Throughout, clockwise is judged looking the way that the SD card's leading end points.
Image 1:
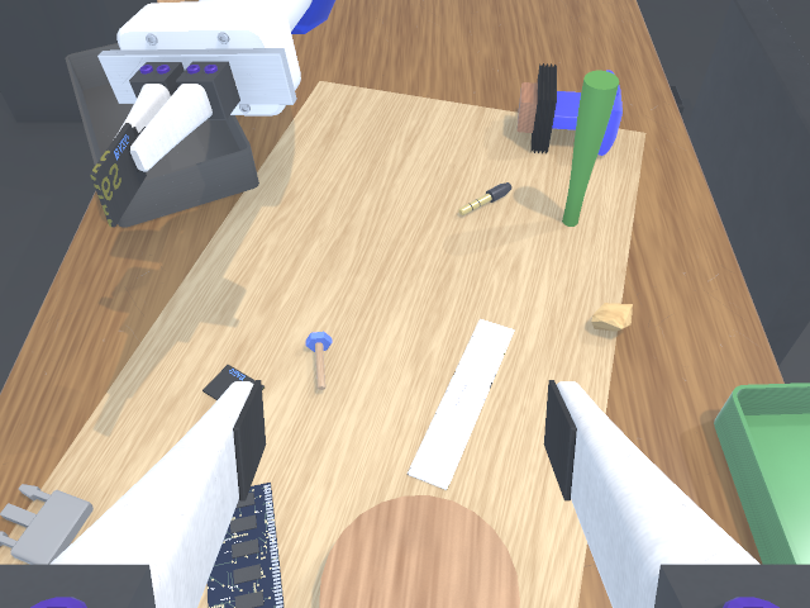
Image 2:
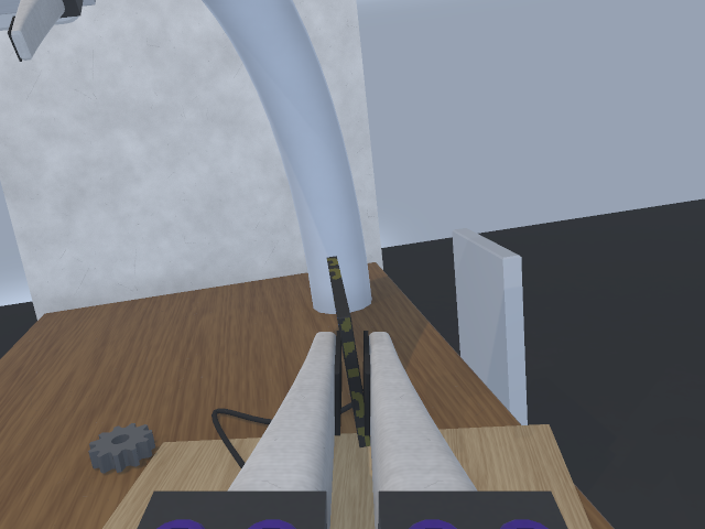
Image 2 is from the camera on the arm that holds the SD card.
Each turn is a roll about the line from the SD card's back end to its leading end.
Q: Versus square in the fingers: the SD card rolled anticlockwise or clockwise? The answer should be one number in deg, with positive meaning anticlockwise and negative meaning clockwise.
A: 8

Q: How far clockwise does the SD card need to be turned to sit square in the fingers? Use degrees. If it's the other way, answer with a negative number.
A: 8
